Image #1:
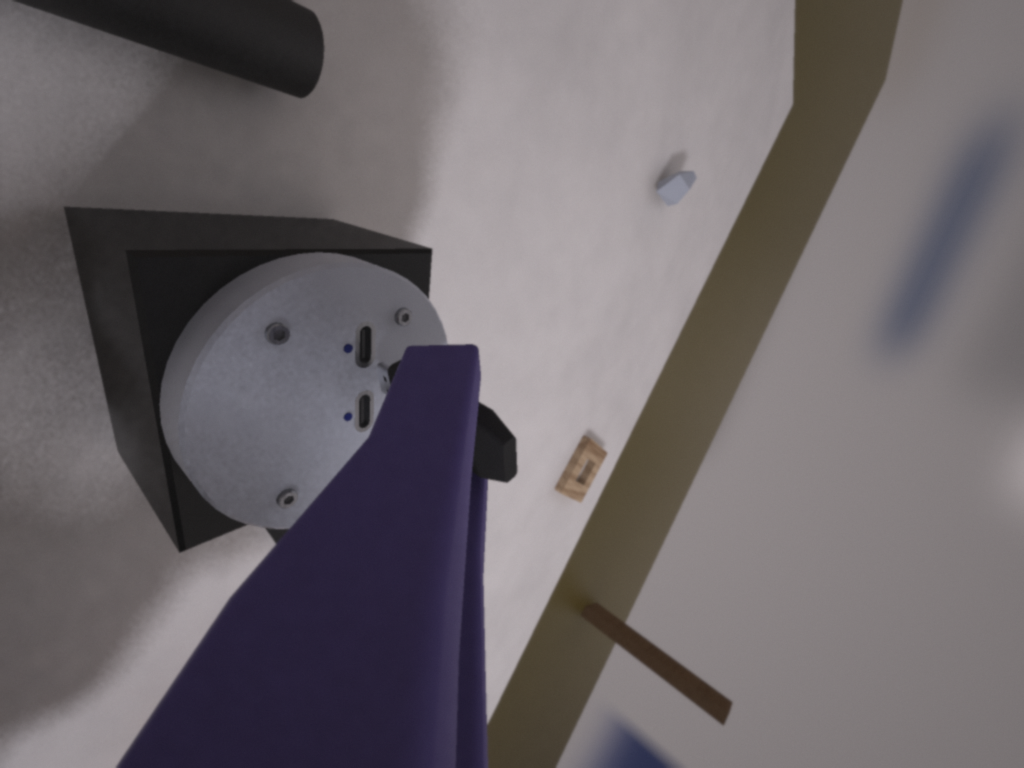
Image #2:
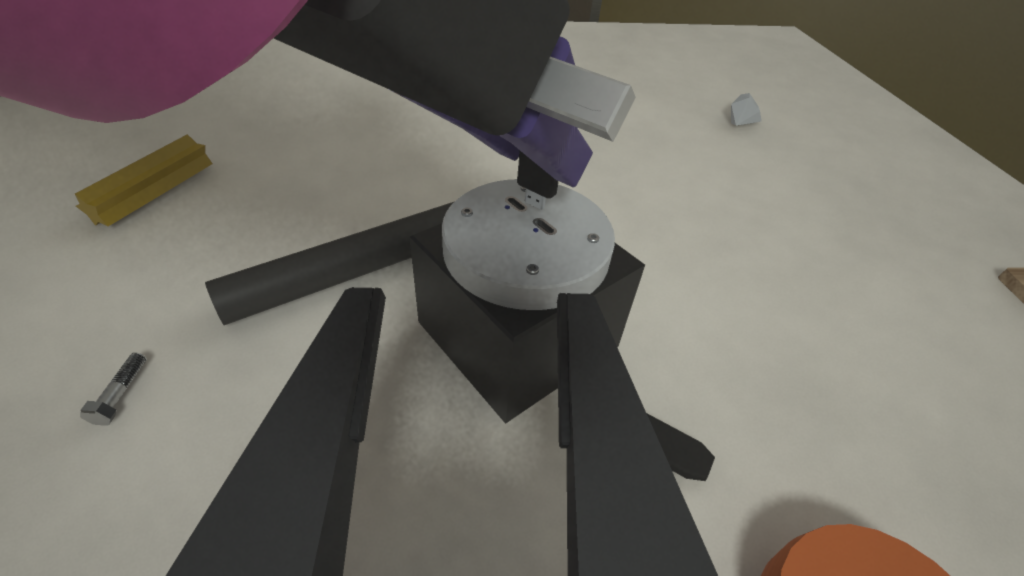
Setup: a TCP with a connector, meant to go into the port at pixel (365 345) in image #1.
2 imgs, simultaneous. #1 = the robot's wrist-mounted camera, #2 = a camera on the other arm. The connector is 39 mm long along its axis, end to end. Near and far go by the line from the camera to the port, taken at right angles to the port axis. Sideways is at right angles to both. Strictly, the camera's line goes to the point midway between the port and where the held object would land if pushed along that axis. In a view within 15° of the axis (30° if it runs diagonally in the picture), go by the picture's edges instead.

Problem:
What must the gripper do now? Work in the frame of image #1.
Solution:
Twist the connector 16° clockwise, as seen from its rear end. Move the connector 4.3 mm up in the image and 6.3 mm closer to the camera. Then slide it straight in.
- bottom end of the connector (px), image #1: (382, 377)
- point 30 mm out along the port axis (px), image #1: (459, 396)
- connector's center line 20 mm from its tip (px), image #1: (440, 415)
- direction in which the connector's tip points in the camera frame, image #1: [-0.74, -0.37, 0.56]
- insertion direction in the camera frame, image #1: [-0.75, -0.35, 0.56]
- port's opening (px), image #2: (516, 203)
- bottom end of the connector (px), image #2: (534, 204)
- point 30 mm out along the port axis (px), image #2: (522, 130)
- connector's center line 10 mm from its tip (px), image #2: (537, 181)
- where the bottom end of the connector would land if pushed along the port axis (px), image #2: (533, 211)
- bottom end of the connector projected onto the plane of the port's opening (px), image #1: (375, 372)
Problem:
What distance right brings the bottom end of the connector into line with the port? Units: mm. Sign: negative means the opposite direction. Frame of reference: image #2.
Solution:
-6.8
